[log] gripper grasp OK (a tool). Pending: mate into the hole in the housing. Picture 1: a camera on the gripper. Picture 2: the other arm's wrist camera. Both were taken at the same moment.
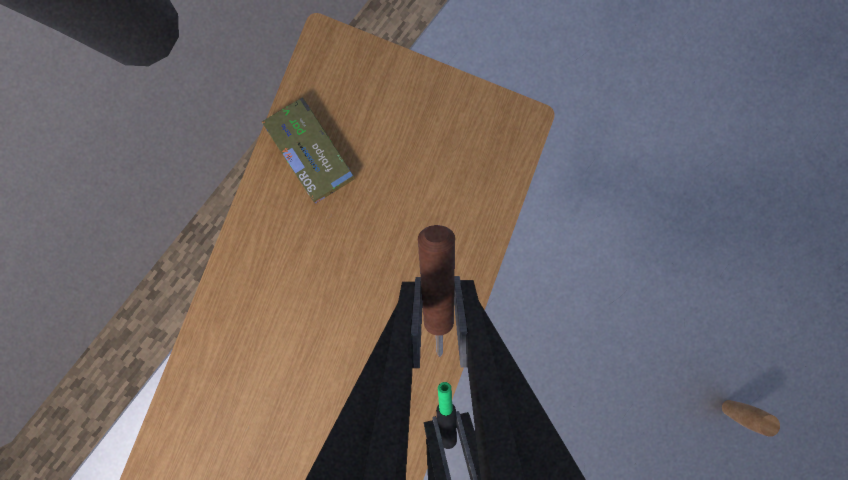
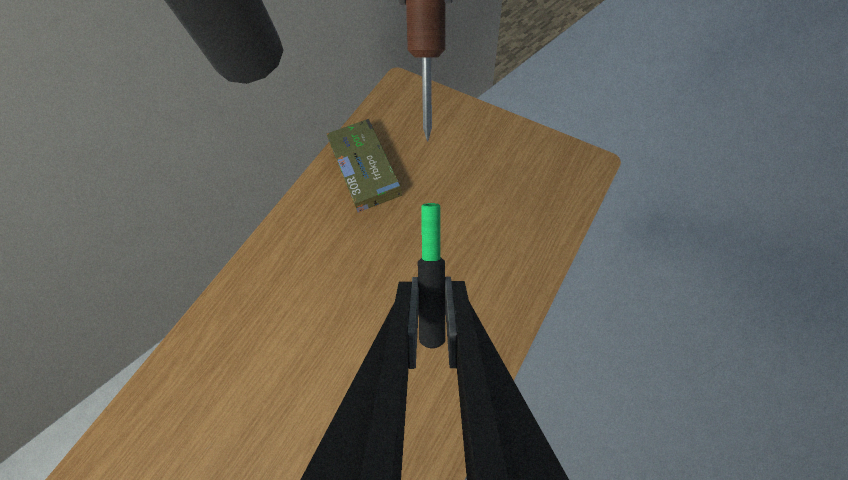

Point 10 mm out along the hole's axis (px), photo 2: (430, 173)
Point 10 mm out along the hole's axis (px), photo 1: (443, 374)
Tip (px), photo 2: (427, 141)
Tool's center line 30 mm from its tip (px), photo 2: (426, 35)
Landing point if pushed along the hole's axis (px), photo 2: (428, 203)
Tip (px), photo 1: (439, 357)
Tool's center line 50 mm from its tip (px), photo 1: (437, 283)

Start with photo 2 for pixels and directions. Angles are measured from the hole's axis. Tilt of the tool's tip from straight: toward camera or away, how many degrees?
Away, 7°

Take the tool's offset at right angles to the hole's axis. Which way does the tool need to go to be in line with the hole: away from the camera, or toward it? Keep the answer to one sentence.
It needs to go toward the camera.

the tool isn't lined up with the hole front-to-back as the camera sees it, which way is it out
back, away from the camera
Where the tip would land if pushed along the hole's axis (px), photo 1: (441, 383)
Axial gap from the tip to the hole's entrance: 19.6 mm
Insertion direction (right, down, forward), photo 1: [0.07, 0.76, 0.65]
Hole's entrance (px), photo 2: (430, 204)
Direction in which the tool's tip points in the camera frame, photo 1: [0.04, 0.67, 0.74]
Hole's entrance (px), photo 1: (444, 387)

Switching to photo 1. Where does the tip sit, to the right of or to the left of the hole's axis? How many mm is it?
Left, 1.1 mm

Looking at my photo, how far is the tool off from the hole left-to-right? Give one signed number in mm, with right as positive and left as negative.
-1.1 mm
